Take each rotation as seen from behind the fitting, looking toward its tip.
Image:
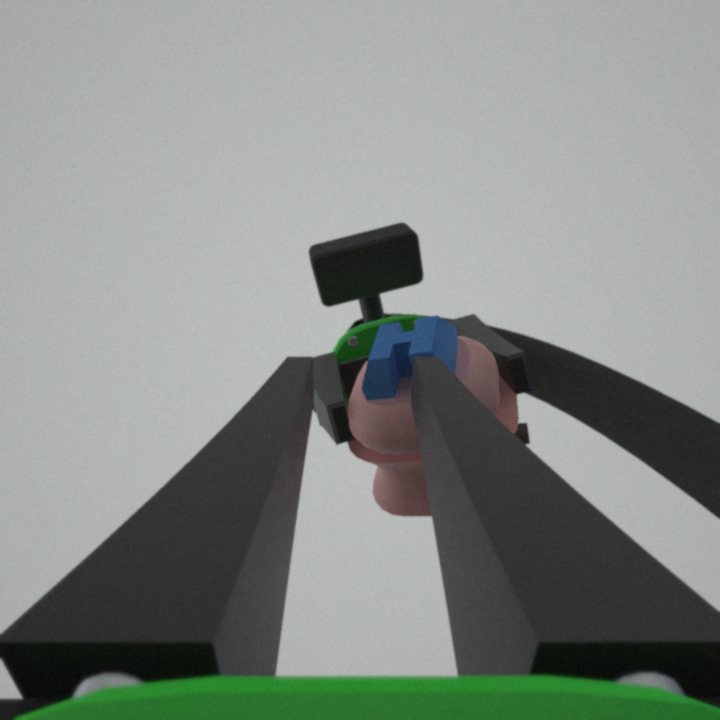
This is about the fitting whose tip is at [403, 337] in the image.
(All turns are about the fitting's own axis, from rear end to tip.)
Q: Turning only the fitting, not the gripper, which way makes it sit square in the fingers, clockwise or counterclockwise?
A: Clockwise
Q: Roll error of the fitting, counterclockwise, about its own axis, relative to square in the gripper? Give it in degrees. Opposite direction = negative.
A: 24
